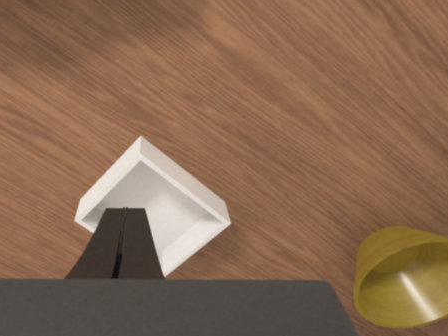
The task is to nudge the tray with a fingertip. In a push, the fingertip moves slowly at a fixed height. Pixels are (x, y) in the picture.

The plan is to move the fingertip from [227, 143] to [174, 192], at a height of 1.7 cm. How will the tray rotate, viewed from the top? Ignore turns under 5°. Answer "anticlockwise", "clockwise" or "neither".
neither
